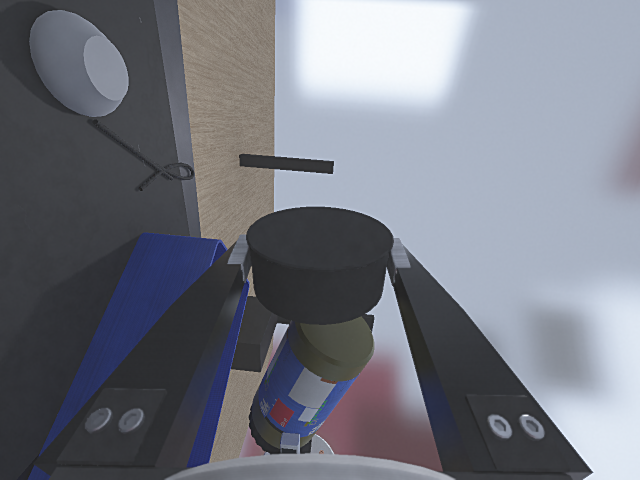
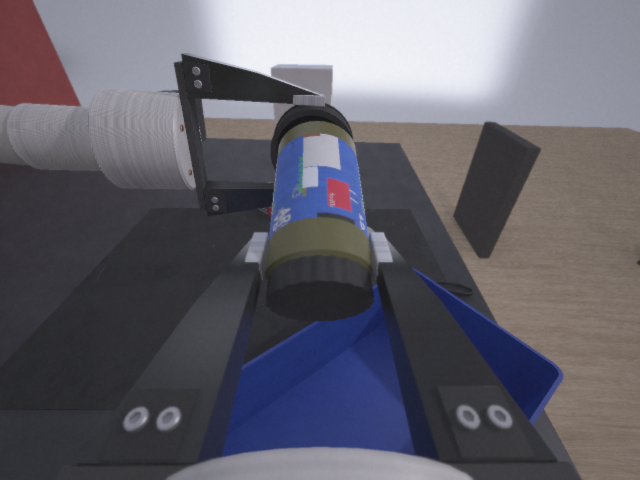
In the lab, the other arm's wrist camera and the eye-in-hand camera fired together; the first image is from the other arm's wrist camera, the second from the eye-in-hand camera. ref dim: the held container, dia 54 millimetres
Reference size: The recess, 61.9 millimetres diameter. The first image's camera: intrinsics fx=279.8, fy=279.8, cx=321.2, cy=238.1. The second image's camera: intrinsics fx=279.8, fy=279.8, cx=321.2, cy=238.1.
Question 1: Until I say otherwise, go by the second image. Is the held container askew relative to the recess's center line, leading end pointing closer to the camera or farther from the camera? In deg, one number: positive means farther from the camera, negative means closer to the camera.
-20.8
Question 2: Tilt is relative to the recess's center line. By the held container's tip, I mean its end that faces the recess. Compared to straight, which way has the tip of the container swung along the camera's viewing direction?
Toward the camera
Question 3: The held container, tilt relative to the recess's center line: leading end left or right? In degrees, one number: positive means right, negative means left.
-2.1
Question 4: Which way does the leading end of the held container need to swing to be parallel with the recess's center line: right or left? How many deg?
2.1 degrees right
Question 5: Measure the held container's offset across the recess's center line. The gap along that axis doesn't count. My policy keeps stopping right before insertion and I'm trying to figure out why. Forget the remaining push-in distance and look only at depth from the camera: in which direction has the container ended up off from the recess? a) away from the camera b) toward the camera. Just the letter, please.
b
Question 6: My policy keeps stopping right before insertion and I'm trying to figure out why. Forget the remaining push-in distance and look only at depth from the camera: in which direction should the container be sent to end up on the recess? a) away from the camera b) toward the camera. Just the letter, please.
a
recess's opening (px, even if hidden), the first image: (318, 279)
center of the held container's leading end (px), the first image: (336, 326)
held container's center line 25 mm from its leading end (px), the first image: (321, 351)
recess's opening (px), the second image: (312, 155)
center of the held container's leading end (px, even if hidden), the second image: (317, 154)
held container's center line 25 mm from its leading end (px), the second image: (317, 179)
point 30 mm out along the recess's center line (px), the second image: (311, 168)
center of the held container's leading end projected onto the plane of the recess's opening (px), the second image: (317, 140)
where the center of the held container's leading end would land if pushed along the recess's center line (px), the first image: (340, 277)
